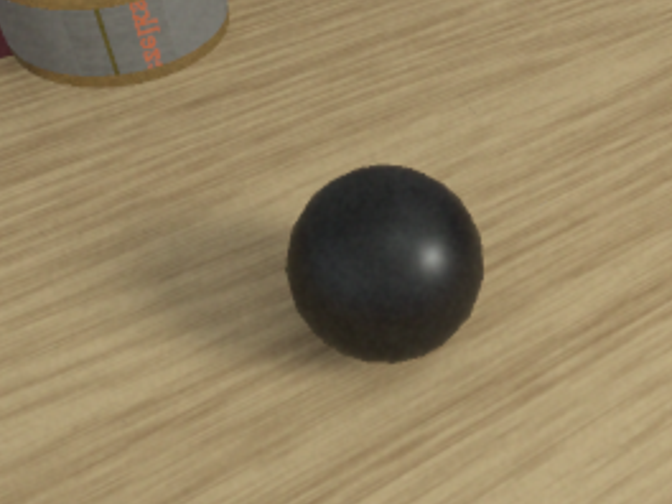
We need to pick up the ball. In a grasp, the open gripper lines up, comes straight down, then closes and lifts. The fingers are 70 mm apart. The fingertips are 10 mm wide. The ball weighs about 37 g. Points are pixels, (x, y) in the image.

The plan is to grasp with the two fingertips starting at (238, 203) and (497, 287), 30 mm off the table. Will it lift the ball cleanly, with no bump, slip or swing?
Yes.
